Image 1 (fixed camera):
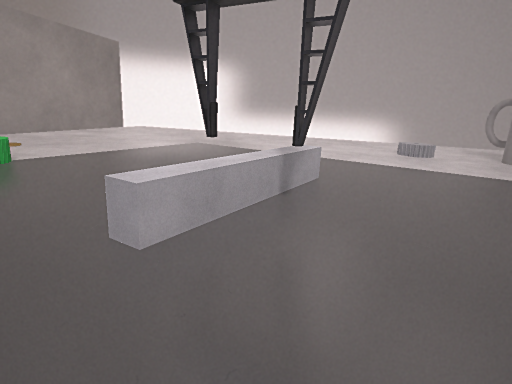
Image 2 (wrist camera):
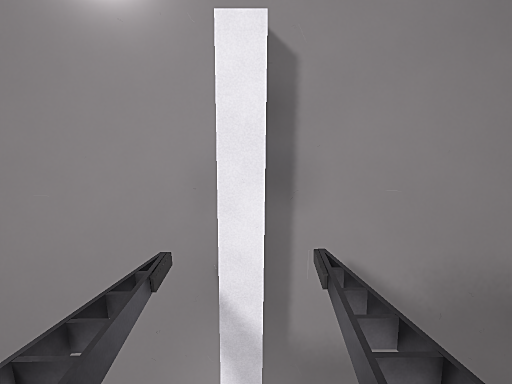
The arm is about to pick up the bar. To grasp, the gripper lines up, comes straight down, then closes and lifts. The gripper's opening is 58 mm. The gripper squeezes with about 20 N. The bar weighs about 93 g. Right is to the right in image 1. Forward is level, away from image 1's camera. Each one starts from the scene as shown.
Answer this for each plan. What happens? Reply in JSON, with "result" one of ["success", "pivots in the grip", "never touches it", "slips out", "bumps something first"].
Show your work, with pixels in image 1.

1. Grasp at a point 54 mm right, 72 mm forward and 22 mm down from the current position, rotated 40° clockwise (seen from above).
Open fingertips: [298, 156] and [331, 167]
Their height above the table: 14 mm
Way in: clear.
The fingers overlap it by 13 mm from their tips.
They meet a corner or a slope.
That's too steep for friction to hold.
Answer: {"result": "slips out"}

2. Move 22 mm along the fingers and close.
Open fingertips: [214, 169] and [291, 182]
Their height above the table: 14 mm
Way in: clear.
The fingers overlap it by 13 mm from their tips.
Width at the pads: 19 mm
Once gripped, the pads press on it head-on.
Weight: about 93 g
Center of mass: [250, 177], 1 mm horizontally from the middle of where it's gripped
The pads can hold that.
Answer: {"result": "success"}

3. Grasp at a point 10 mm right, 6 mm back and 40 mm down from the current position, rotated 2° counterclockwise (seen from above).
Open fingertips: [227, 198] and [307, 214]
Their height above the table: -4 mm
Way in: a finger hits the table at [227, 192].
Answer: {"result": "bumps something first"}

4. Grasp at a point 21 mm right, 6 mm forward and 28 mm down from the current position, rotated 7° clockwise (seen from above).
Open fingertips: [247, 176] and [320, 191]
Their height above the table: 9 mm
Way in: clear.
The fingers overlap it by 18 mm from their tips.
Width at the pads: 19 mm
Once gripped, the pads press on it head-on.
Weight: about 93 g
Center of mass: [250, 177], 18 mm horizontally from the middle of where it's gripped
The pads can hold that.
Answer: {"result": "success"}

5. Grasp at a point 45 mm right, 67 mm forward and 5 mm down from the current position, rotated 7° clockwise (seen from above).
Open fingertips: [276, 138] and [338, 145]
Their height above the table: 32 mm
Way in: clear.
Between the pads: nothing. They close 4 mm short of it.
Answer: {"result": "never touches it"}

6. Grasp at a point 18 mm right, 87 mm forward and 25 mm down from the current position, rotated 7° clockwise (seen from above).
Open fingertips: [246, 156] and [299, 164]
Their height above the table: 12 mm
Way in: a finger hits the bar at [303, 146].
Answer: {"result": "bumps something first"}

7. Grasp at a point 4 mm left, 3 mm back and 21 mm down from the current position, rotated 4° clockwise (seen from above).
Open fingertips: [209, 168] and [282, 181]
Their height above the table: 15 mm
Way in: clear.
The fingers overlap it by 12 mm from their tips.
Width at the pads: 19 mm
Once gripped, the pads press on it head-on.
Weight: about 93 g
Center of mass: [250, 177], 4 mm horizontally from the middle of where it's gripped
The pads can hold that.
Answer: {"result": "success"}

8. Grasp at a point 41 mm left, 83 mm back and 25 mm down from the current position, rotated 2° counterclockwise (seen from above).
Open fingertips: [96, 206] and [202, 236]
Their height above the table: 11 mm
Way in: clear.
The fingers overlap it by 16 mm from their tips.
Width at the pads: 19 mm
Once gripped, the pads press on it head-on.
Weight: about 93 g
Center of mass: [250, 177], 93 mm horizontally from the middle of where it's gripped
The pads can hold that.
Answer: {"result": "success"}
